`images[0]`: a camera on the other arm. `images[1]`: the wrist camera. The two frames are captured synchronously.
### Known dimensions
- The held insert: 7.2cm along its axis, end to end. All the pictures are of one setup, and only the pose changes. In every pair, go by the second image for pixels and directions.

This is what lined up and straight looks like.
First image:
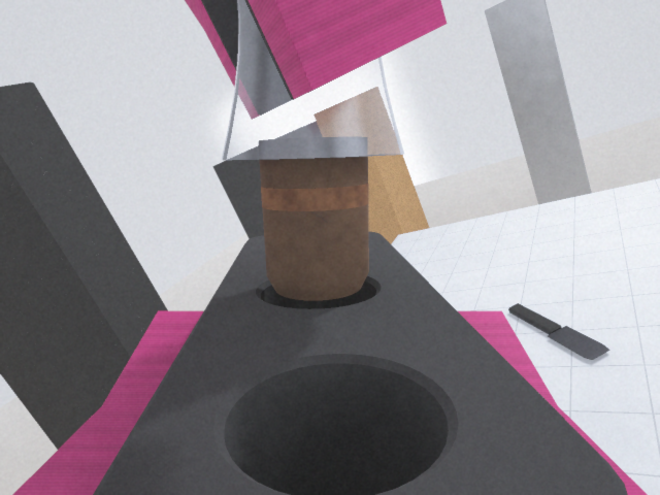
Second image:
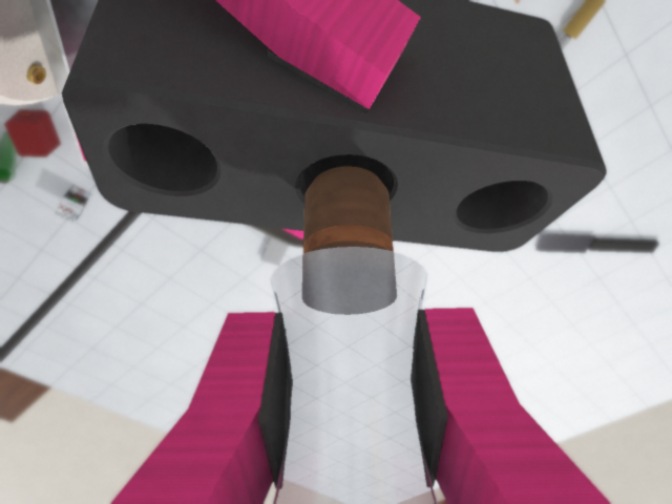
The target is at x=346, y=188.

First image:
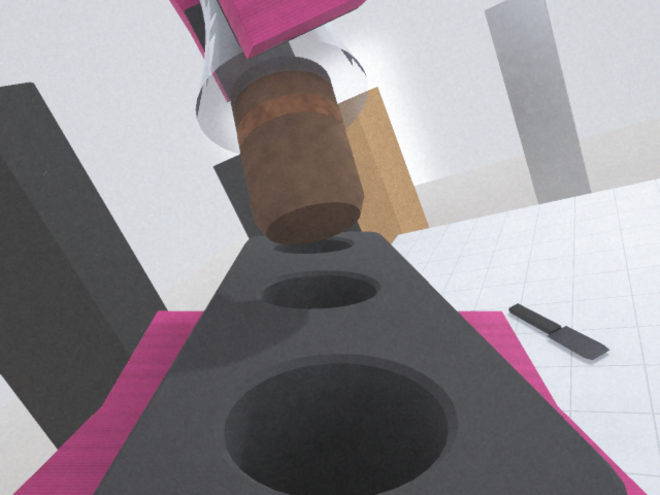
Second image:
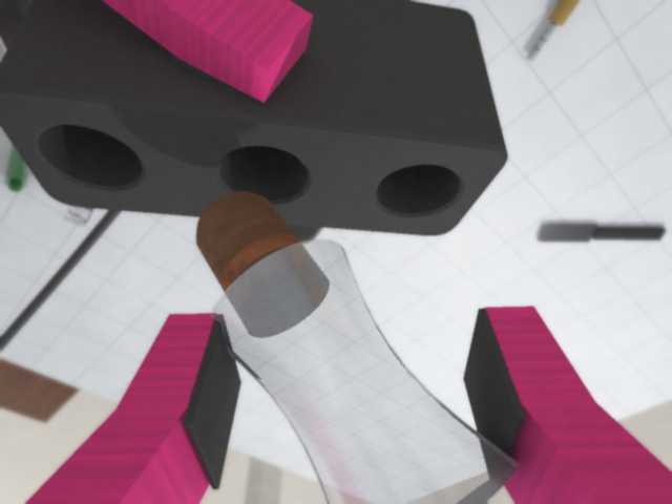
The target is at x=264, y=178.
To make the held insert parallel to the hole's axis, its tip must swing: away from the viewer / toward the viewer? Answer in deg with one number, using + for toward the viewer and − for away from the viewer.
14
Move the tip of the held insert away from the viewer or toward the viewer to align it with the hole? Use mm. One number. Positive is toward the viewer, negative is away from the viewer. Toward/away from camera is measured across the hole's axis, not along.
-0.3
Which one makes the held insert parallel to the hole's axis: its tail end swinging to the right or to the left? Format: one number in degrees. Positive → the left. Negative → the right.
31
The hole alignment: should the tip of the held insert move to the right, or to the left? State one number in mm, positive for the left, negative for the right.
-6.7
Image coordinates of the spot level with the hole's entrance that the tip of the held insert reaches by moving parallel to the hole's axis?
x=236, y=173
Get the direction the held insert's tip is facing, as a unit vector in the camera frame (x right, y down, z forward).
[-0.55, -0.69, 0.46]
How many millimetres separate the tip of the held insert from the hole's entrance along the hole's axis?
12.8 mm

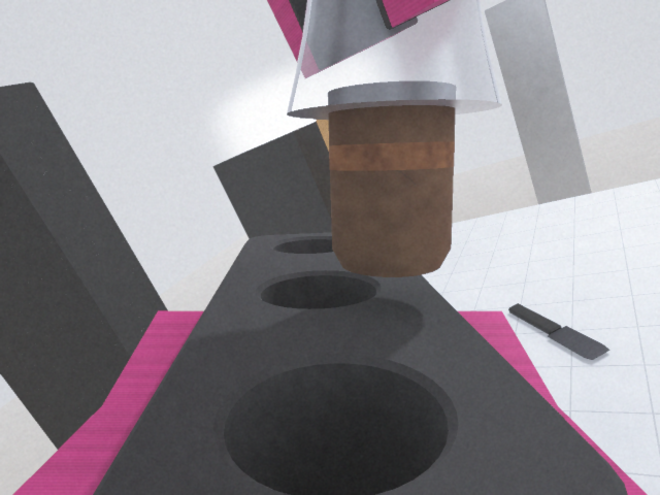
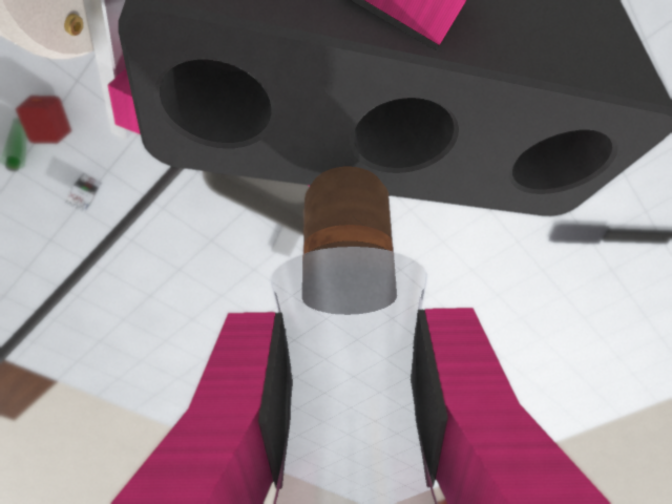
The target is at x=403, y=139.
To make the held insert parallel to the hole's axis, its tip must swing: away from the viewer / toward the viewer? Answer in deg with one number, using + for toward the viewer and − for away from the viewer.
0
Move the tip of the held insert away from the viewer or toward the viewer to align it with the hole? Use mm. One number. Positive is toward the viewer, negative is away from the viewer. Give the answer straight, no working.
7.5
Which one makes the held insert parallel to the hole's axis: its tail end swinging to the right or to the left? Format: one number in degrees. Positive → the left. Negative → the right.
0
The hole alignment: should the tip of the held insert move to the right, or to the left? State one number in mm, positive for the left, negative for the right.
-13.3
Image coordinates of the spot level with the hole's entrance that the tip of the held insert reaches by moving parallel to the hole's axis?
x=345, y=166
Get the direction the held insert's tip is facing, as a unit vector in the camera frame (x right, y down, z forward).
[-0.01, -0.88, 0.47]
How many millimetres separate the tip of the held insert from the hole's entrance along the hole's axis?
6.5 mm

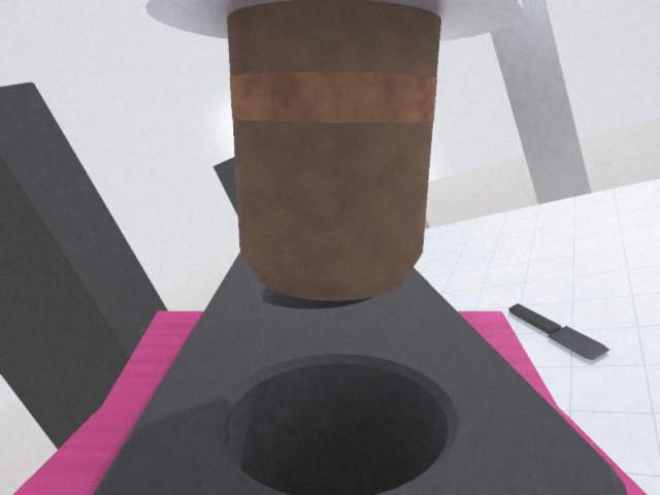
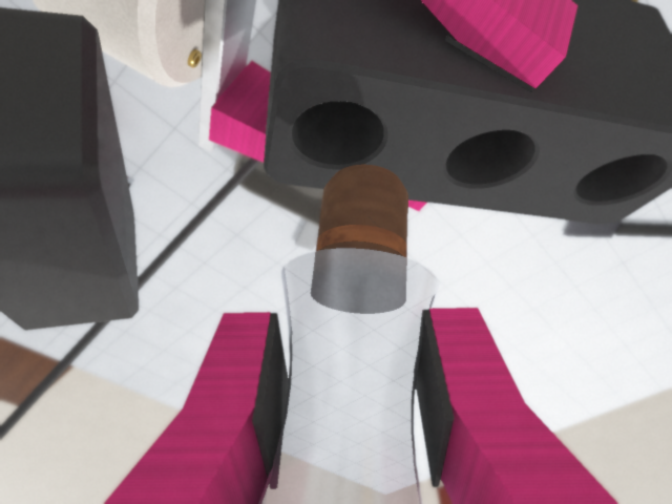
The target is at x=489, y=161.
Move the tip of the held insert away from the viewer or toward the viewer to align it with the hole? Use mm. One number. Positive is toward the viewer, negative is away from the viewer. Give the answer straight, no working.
-15.5
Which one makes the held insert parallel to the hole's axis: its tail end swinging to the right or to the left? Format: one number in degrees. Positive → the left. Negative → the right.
-6
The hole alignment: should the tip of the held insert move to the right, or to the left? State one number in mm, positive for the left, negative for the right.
-29.1
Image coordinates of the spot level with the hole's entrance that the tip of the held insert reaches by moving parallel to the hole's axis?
x=364, y=143
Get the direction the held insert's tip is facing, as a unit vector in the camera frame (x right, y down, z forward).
[0.09, -0.89, 0.44]
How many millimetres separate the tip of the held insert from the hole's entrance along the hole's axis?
12.3 mm

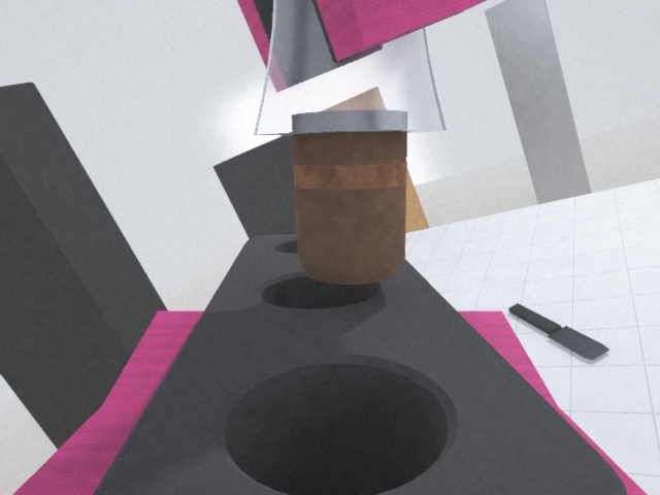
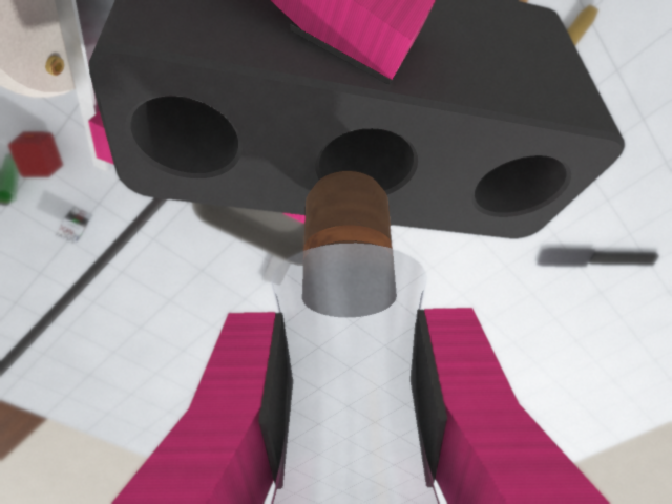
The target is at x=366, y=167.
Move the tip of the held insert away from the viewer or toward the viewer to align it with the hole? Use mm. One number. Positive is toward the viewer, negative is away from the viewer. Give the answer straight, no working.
4.5
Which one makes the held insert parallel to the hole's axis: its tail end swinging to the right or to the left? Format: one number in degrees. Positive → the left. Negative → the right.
-1
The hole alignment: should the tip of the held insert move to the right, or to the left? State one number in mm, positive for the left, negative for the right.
-5.0
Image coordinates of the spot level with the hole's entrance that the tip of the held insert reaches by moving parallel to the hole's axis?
x=345, y=182
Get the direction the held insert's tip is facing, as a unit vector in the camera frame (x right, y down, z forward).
[-0.01, -0.85, 0.53]
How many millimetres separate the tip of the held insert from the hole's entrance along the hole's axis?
3.9 mm

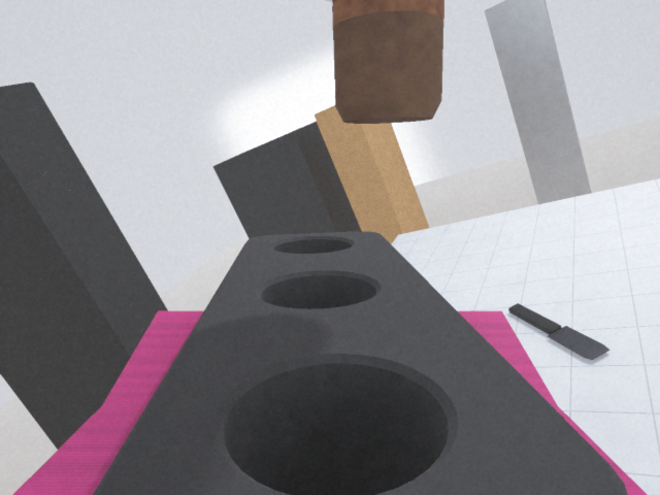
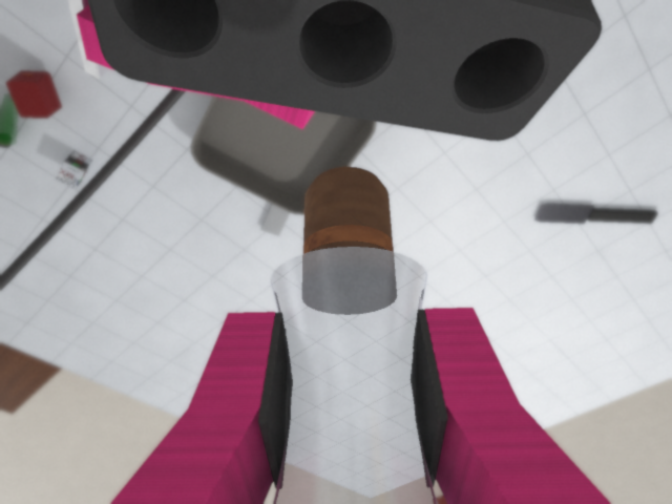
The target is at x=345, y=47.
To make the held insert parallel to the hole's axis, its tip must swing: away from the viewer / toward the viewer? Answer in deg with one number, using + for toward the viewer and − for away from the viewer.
0
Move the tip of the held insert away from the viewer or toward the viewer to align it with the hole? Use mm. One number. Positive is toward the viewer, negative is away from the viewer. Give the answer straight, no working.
14.0
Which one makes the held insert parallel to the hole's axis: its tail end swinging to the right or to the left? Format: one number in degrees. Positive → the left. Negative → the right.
0
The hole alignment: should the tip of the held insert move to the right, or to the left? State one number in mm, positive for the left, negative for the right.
-0.8
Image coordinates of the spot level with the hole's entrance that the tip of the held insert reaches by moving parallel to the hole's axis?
x=344, y=95
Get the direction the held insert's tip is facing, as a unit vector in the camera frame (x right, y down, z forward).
[-0.01, -0.88, 0.47]
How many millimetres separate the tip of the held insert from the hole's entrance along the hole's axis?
29.8 mm
